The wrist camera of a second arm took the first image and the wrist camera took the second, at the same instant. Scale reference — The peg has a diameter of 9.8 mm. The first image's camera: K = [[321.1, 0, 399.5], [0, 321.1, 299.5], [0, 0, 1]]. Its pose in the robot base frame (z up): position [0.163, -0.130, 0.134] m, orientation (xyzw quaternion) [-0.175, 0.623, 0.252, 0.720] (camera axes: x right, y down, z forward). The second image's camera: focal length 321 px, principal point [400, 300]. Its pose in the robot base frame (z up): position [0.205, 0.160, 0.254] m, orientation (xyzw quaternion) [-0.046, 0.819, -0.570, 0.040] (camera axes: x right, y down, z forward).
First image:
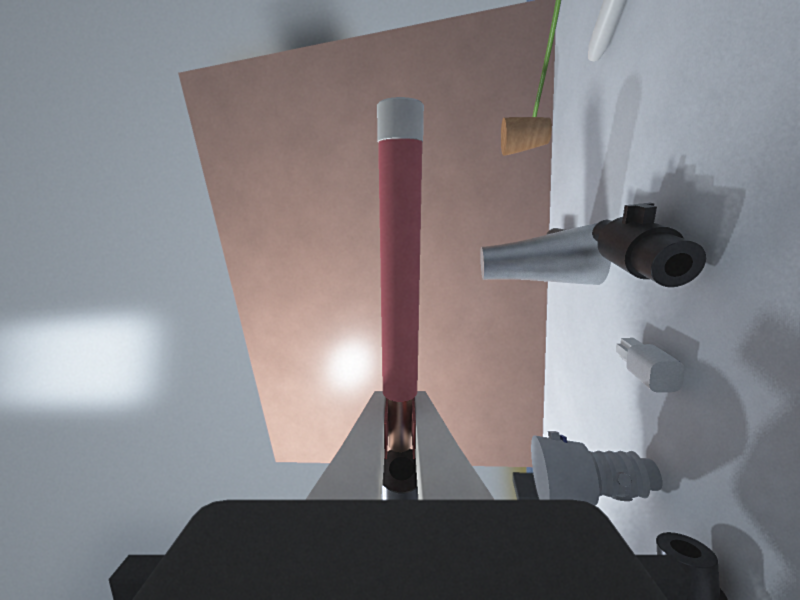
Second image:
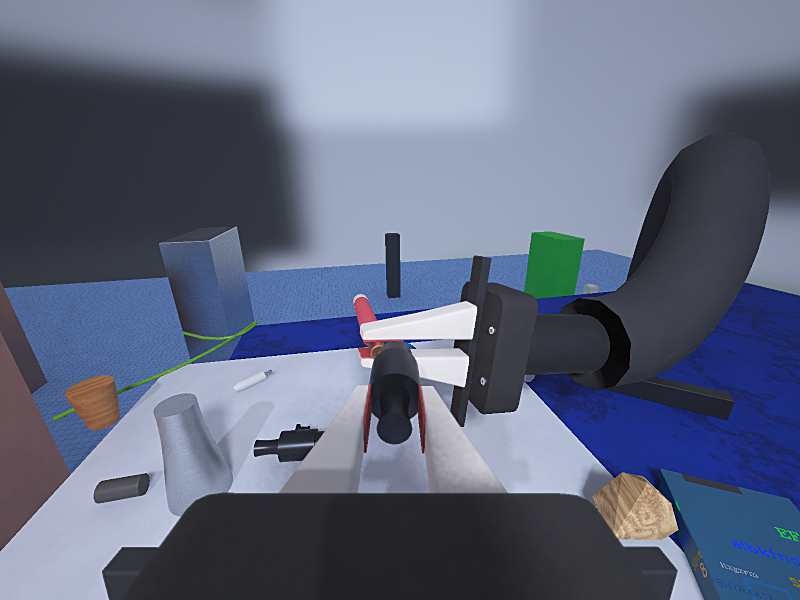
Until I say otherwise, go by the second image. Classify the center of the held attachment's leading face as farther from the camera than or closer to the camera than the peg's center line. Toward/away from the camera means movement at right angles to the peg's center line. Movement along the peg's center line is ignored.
Farther
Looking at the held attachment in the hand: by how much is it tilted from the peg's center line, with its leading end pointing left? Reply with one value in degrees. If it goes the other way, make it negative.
-10.2
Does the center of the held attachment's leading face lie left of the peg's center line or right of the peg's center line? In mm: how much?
7.9 mm right
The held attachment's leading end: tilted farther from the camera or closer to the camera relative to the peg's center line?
Farther
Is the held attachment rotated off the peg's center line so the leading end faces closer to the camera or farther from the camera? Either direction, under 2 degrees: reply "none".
Farther
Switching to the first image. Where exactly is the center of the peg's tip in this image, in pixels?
[399, 445]
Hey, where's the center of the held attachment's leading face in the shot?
[401, 468]
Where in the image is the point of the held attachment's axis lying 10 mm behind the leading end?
[401, 483]
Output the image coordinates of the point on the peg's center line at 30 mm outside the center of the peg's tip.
[399, 499]
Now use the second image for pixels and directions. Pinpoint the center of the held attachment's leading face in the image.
[395, 356]
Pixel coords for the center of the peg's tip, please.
[378, 353]
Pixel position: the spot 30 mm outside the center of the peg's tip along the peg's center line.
[387, 377]
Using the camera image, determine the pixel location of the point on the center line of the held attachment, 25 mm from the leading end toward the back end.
[395, 376]
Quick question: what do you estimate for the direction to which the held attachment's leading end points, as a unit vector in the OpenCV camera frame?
[-0.01, -0.23, 0.97]
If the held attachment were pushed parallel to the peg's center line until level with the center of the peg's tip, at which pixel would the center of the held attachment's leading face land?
[394, 354]
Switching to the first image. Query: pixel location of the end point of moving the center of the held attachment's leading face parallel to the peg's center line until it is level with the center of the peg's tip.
[401, 461]
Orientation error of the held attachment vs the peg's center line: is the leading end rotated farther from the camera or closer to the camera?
Closer
